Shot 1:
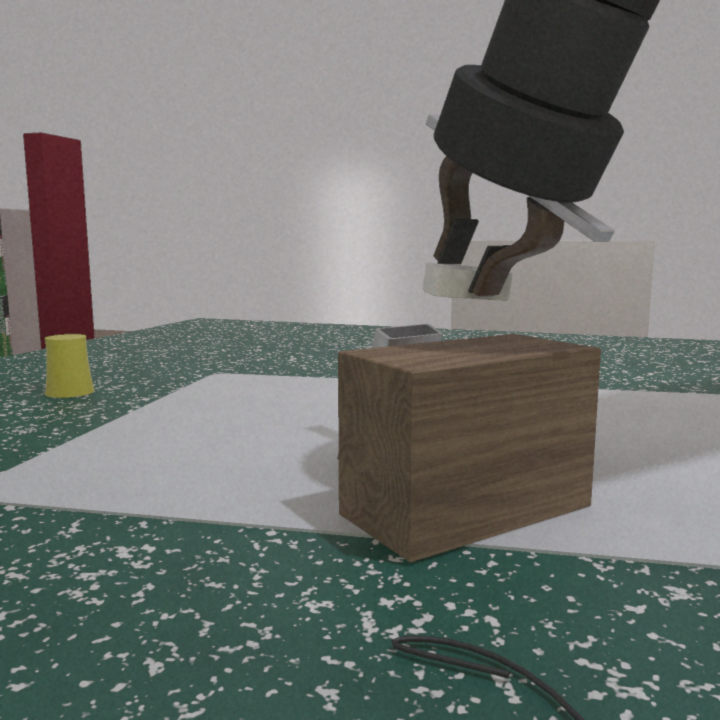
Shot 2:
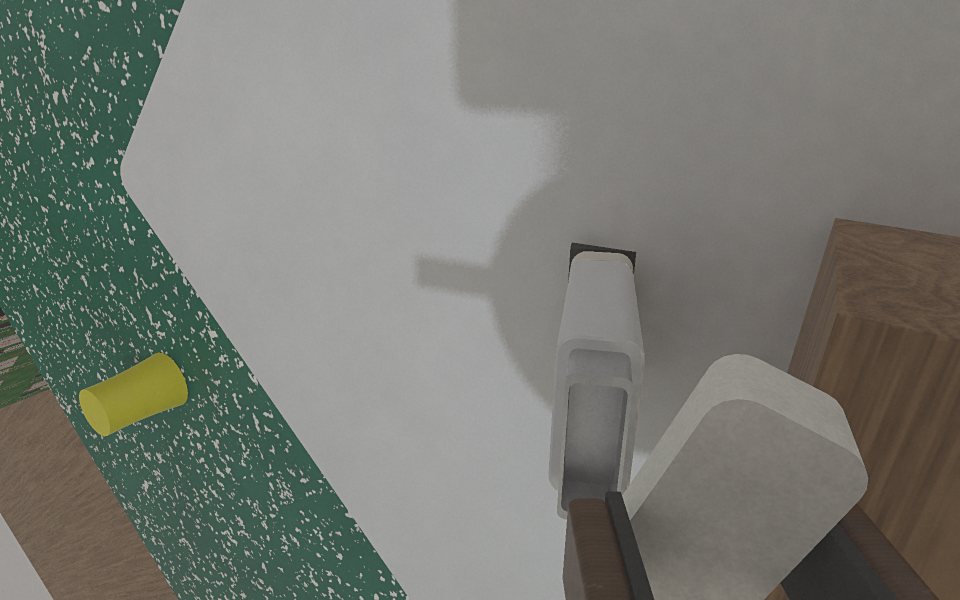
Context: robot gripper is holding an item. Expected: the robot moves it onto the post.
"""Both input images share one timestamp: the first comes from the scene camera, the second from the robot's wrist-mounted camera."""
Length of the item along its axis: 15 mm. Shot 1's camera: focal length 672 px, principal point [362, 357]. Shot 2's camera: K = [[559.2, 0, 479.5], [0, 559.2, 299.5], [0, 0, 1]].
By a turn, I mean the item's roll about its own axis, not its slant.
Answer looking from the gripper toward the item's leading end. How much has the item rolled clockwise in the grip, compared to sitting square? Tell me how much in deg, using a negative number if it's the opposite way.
21.8
